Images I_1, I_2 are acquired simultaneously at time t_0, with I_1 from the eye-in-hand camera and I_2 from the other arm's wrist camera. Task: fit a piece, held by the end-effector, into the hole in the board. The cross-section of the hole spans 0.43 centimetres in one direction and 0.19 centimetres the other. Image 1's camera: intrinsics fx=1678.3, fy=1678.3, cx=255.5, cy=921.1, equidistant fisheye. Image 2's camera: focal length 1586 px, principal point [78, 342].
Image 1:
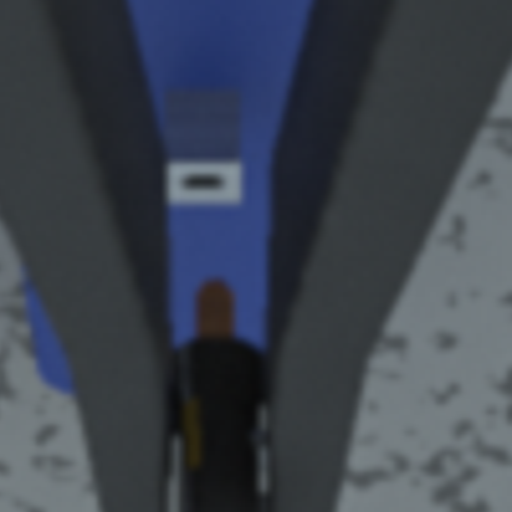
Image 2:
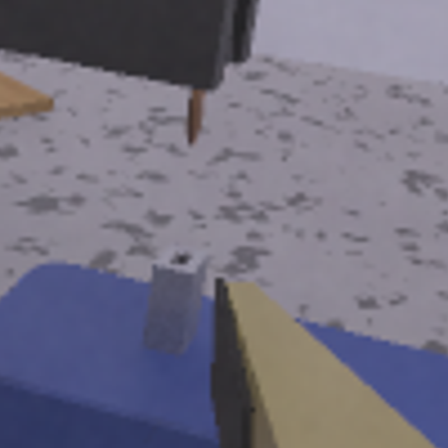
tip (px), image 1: [214, 280]
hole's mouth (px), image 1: [202, 182]
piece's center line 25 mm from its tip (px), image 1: [219, 476]
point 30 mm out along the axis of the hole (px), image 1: [201, 401]
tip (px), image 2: [192, 143]
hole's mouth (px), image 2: [181, 258]
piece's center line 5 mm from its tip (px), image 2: [196, 105]
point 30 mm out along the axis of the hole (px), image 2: [214, 36]
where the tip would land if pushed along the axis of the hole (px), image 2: [176, 253]
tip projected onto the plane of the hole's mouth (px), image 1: [214, 174]
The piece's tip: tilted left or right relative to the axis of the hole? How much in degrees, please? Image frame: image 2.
right, 2.0°
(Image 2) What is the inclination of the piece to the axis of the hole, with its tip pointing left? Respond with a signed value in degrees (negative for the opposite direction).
-2.0
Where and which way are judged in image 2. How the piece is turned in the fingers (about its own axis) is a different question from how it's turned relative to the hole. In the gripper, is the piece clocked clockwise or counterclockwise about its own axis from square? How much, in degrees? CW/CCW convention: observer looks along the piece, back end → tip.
Can't tell exactly from this view: somewhere between 8.0° clockwise and 28.0° counterclockwise. A closer look or another angle would help.
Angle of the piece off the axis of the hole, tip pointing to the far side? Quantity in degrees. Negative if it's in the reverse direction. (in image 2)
-1.4
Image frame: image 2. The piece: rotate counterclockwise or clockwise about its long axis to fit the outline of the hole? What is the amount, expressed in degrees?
Hard to tell from this view: somewhere between 28.0° clockwise and 9.0° counterclockwise. I'd look again from closer, or from another side.
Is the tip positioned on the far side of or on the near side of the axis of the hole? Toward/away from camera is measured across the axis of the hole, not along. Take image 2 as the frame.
far side
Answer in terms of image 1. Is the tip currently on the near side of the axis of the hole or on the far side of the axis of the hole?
near side
